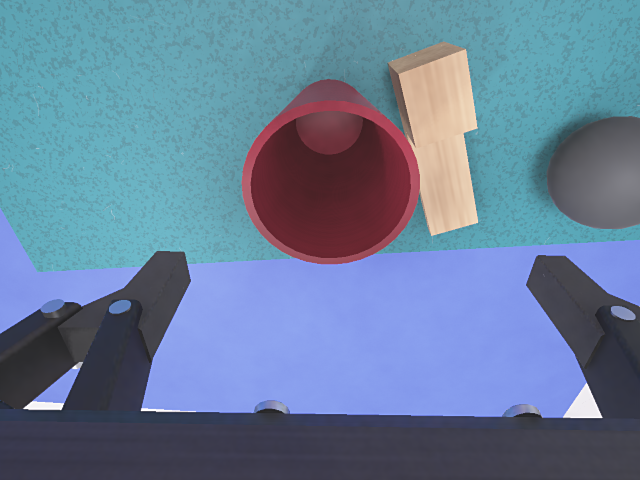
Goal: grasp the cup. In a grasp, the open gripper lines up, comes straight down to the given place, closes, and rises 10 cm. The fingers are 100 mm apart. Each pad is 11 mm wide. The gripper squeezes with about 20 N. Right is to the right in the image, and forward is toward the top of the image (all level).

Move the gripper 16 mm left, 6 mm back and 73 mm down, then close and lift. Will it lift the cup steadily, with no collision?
Yes

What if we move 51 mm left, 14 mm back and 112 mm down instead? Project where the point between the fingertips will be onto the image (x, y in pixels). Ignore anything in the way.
(252, 171)

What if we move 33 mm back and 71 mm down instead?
(345, 238)

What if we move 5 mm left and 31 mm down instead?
(338, 218)
